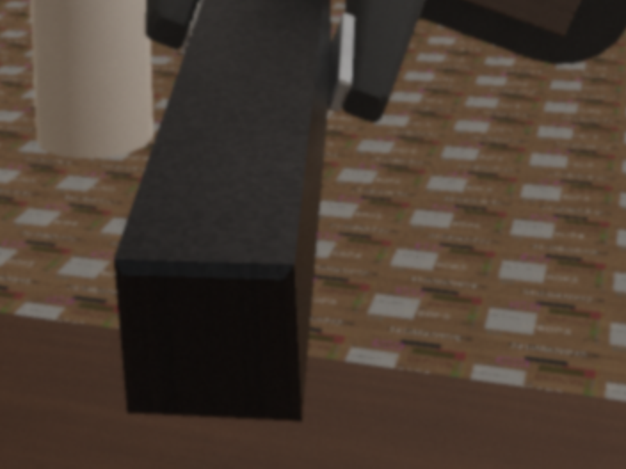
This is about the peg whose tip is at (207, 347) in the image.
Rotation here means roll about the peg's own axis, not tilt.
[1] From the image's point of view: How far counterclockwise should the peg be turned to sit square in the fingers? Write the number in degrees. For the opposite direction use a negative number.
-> -22
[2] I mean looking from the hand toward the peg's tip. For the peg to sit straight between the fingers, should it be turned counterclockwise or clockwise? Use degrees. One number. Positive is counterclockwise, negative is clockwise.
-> 22
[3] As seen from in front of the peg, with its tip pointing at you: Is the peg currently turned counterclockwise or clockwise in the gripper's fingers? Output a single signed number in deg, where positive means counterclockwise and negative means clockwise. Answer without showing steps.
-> 22
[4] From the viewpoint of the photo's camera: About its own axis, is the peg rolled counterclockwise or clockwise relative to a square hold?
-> Counterclockwise
